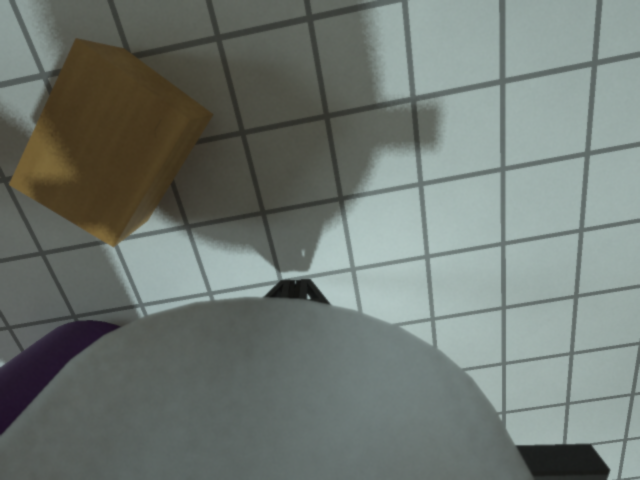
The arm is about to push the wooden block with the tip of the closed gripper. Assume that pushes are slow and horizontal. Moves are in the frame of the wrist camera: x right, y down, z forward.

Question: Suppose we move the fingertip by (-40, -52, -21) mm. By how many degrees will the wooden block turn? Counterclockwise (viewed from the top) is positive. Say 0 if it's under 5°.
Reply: 31

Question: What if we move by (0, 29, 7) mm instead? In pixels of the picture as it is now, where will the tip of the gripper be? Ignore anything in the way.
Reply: (297, 357)
